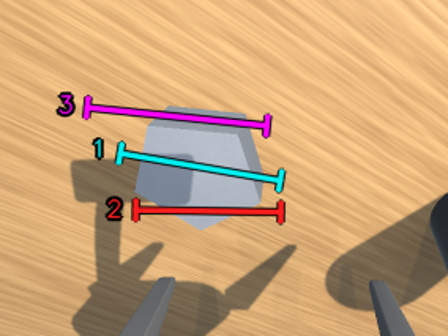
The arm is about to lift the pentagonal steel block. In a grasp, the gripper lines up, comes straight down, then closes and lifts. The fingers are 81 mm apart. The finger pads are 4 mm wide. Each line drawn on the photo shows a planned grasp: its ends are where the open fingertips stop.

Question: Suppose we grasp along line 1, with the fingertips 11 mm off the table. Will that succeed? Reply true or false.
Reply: true
